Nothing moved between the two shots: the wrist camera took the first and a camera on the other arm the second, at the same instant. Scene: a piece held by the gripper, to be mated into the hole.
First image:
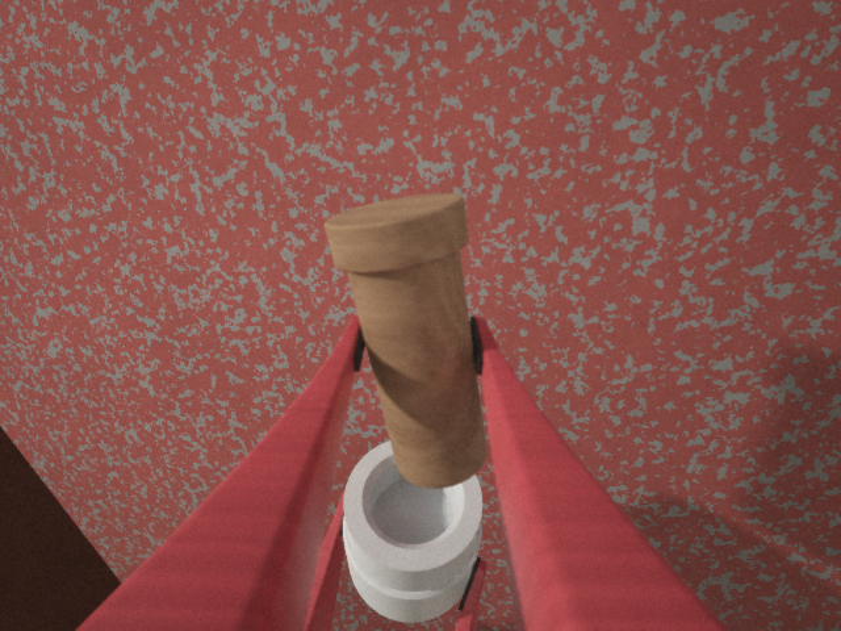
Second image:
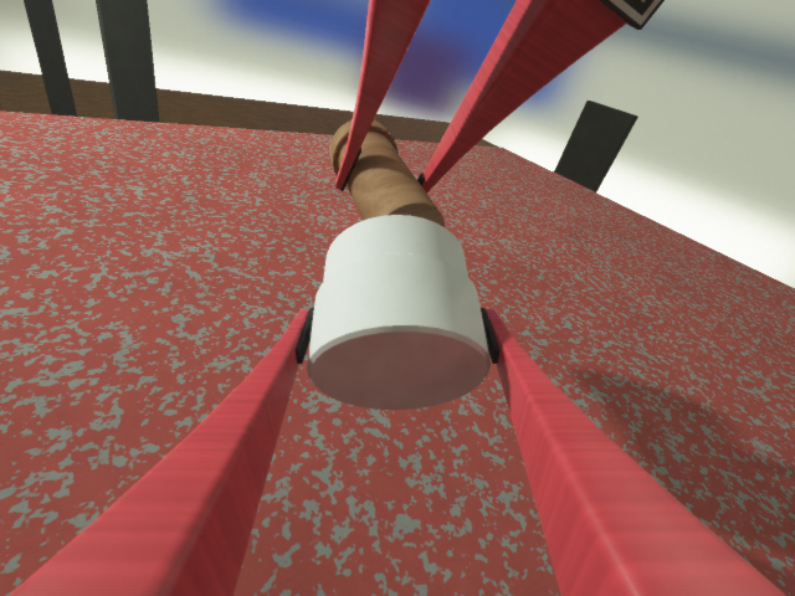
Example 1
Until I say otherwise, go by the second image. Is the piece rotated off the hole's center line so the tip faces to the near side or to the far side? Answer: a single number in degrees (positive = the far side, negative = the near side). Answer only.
-7
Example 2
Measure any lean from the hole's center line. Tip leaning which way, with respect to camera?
Toward the camera.
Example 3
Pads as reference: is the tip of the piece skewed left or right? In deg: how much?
11° right
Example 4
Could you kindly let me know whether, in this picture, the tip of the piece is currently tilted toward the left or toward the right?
The tip is tilted toward the right.
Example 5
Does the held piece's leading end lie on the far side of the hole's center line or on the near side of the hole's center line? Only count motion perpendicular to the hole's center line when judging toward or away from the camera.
far side
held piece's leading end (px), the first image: (440, 452)
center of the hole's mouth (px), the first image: (413, 495)
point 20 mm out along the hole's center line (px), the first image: (414, 453)
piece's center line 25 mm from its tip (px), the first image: (424, 369)
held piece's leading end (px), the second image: (410, 235)
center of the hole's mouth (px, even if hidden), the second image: (395, 267)
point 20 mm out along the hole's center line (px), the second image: (394, 219)
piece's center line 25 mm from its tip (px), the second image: (387, 196)
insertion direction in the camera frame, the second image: [0.03, 0.80, -0.60]
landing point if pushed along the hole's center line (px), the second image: (413, 278)
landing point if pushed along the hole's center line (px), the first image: (437, 488)
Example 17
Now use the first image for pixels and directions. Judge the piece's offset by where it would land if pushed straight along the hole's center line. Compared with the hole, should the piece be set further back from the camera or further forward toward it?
Further forward
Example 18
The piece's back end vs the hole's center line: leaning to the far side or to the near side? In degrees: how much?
14° to the far side
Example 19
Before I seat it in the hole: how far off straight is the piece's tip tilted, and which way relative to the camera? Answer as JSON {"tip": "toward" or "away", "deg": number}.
{"tip": "toward", "deg": 14}
